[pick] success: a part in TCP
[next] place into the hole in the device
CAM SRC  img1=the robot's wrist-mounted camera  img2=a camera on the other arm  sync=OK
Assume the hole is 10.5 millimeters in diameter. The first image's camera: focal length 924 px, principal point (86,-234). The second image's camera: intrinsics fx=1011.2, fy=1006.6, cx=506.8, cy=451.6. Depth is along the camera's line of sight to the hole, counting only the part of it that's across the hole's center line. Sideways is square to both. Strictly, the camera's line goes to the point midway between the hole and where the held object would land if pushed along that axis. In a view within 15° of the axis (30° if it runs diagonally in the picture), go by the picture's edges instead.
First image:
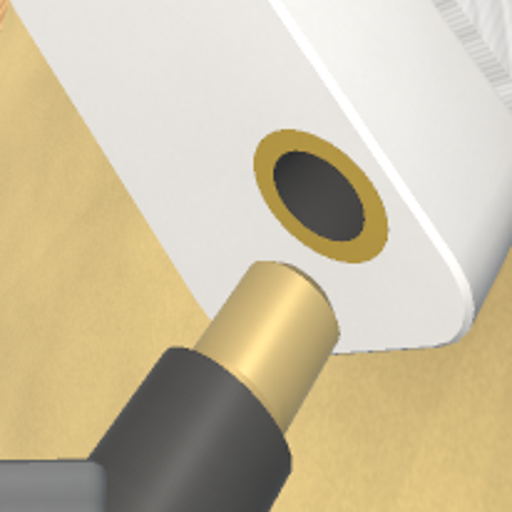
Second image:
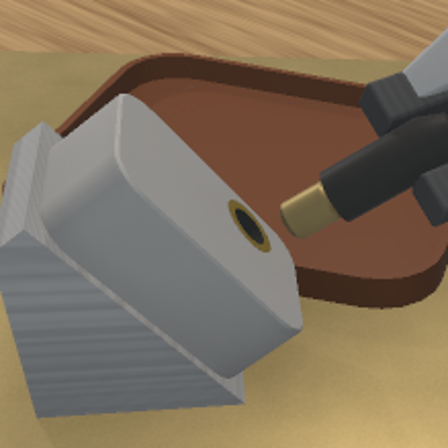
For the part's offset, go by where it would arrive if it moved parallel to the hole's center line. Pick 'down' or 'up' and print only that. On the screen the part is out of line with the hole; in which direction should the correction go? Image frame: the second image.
up
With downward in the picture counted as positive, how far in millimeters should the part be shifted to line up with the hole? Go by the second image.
-4.8 mm
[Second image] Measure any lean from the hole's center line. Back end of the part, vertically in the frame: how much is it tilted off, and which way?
5°, down
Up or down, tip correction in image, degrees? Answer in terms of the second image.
Down 5°
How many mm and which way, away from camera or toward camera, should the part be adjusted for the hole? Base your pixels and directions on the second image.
1.2 mm toward the camera.
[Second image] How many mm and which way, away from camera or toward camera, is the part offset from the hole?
1.2 mm away from the camera.
